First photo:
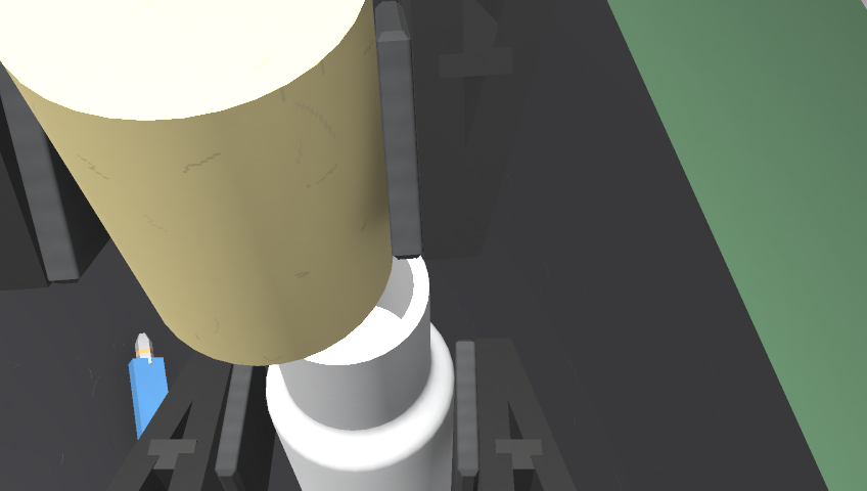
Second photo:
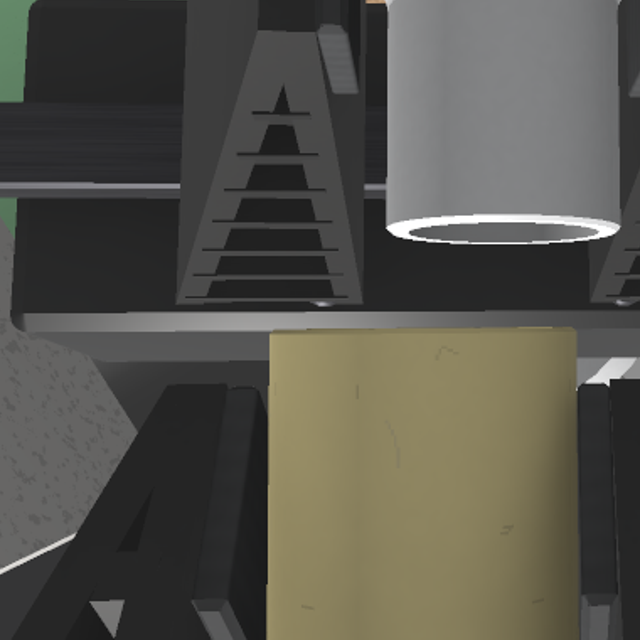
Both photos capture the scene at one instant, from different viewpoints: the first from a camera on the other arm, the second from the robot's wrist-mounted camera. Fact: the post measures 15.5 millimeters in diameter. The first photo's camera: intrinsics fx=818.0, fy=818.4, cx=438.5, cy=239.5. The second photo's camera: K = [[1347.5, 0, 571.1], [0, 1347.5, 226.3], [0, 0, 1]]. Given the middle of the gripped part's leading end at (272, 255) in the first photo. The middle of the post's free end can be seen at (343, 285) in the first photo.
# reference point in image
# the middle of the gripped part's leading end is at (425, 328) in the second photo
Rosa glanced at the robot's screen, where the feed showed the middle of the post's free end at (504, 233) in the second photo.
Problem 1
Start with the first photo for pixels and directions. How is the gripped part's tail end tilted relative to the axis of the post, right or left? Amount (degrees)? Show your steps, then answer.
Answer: Leading end at (272, 255)
20 mm back along its center line: (218, 89)
If it were straight, that would be at (219, 79)
The difference has a component of 3.0 px left
At about 16.26 px/mm, that's 3.0 / 16.26 = 0.2 mm
Its tail end leans asin(0.2 / 20) = 1° that way, so its leading end points right
Final answer: left, 1°
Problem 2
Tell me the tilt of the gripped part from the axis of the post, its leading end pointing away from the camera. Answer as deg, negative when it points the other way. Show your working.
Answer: If it were straight, the gripped part would be seen about 35° from end-on
It's seen about 33° from end-on
Its tail end leans 35 - 33 = 2° towards the camera, so its leading end points away from the camera
Final answer: 2
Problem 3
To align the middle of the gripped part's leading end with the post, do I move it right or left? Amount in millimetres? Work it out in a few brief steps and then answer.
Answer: Leading end at (272, 255), post at (343, 285)
Gap along the axis ≈ 6.3 mm
Pushed straight on, it lands at (284, 293)
Its miss has a component of 59.4 px left
Scale that way ≈ 11.27 px/mm
Offset = 59.4 / 11.27 = 5.3 mm
Final answer: right, 5.3 mm
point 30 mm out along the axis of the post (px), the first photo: (295, 24)
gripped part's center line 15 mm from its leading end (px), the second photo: (424, 557)
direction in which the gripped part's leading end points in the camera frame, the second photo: [-0.01, -1.00, 0.07]
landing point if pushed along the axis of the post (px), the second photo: (425, 234)
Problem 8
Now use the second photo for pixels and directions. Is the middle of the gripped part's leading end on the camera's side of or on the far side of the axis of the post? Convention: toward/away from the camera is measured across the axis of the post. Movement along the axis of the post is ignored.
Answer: far side
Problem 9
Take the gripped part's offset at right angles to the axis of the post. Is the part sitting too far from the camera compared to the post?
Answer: Yes
